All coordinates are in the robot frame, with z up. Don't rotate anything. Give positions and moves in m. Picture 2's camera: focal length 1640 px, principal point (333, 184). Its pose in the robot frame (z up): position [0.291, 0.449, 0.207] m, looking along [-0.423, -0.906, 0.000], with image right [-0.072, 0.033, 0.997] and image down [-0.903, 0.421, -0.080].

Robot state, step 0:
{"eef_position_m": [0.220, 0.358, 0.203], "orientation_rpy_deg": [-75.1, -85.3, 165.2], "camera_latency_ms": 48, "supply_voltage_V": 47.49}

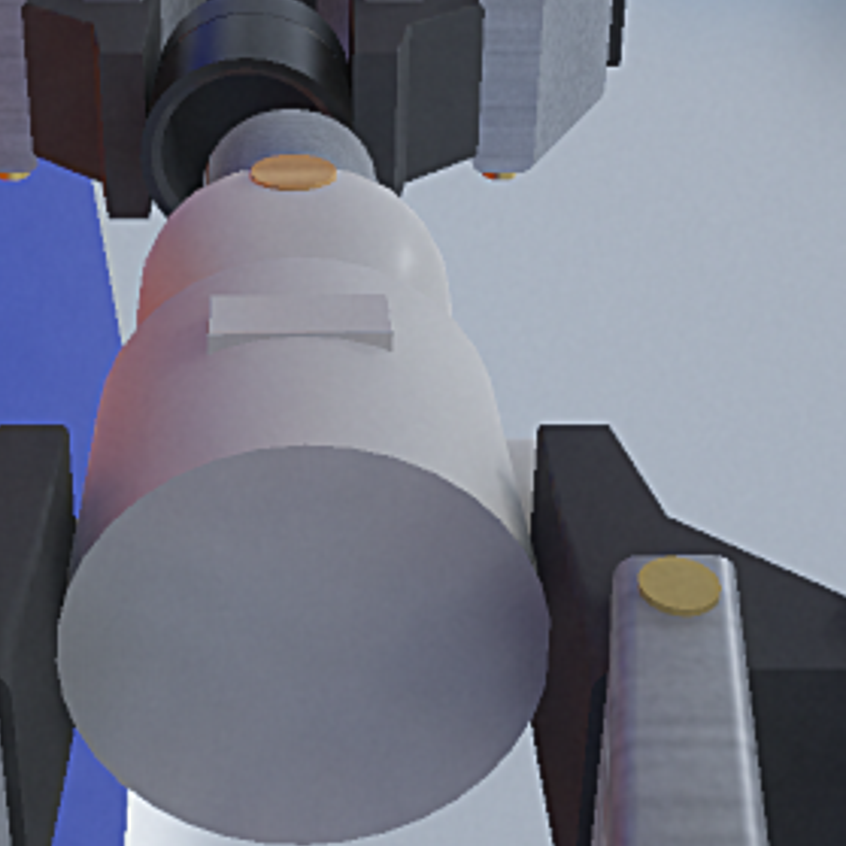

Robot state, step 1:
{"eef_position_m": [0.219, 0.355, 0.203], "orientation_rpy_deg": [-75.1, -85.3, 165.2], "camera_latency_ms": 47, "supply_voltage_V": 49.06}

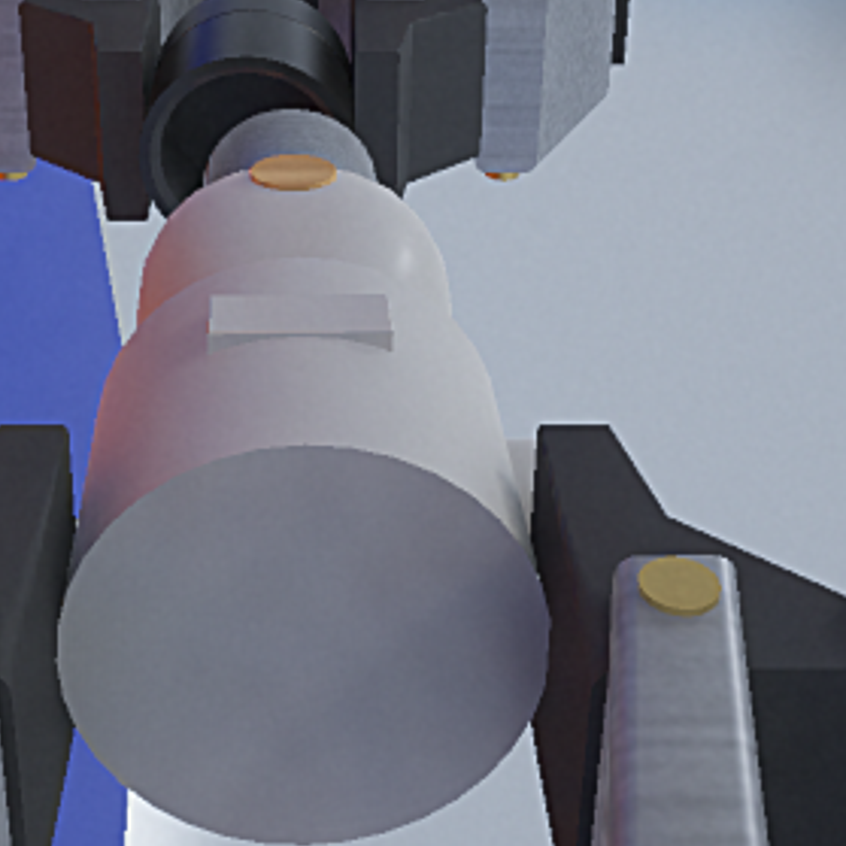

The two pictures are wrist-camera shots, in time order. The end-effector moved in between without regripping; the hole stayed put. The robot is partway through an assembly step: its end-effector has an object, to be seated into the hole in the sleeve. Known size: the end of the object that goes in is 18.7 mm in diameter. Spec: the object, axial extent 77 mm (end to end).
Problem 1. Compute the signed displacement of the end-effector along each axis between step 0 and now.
[-0.001, -0.003, 0.000]
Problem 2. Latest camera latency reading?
47 ms
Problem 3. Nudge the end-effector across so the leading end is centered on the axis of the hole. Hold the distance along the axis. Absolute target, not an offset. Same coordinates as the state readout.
[0.220, 0.355, 0.198]
